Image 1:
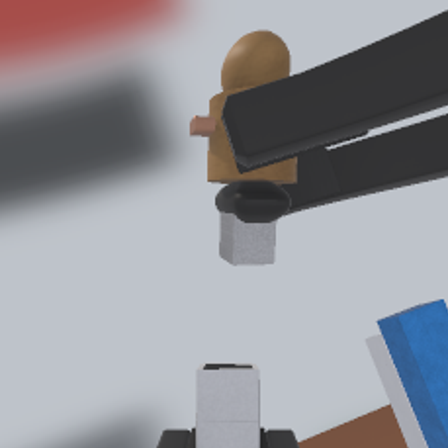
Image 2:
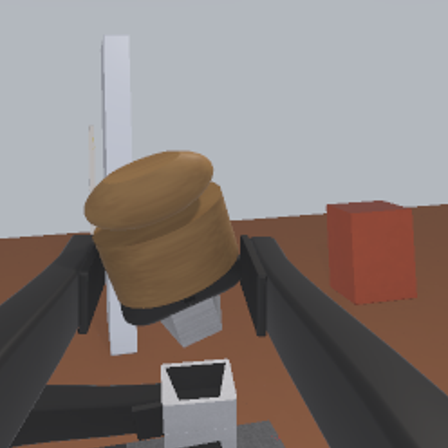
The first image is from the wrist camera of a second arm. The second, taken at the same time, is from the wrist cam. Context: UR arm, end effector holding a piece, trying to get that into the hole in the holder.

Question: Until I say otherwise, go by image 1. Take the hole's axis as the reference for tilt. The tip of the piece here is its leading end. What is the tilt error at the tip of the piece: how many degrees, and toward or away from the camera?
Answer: 13.8° away from the camera
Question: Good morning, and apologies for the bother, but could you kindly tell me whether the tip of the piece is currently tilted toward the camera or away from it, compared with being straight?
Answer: Away
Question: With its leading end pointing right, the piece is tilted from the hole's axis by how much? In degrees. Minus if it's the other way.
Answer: -2.0
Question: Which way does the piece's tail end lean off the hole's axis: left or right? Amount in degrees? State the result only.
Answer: 2.0 degrees right
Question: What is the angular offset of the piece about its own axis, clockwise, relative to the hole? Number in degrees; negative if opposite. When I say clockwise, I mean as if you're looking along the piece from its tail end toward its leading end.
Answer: -11.3
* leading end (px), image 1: (247, 261)
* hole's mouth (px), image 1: (228, 366)
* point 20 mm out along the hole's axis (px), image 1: (228, 289)
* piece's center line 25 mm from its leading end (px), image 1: (250, 166)
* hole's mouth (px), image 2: (197, 381)
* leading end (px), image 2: (197, 324)
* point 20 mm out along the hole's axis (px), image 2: (195, 331)
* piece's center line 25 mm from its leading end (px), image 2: (174, 258)
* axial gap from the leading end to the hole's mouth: 27.5 mm
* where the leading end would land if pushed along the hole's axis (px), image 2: (199, 395)
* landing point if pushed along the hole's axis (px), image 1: (247, 366)
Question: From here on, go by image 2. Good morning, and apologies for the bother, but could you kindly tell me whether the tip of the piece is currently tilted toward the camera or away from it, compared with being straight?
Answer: Away
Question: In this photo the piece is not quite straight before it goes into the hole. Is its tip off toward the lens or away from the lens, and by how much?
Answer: Away from the lens, 3.0°
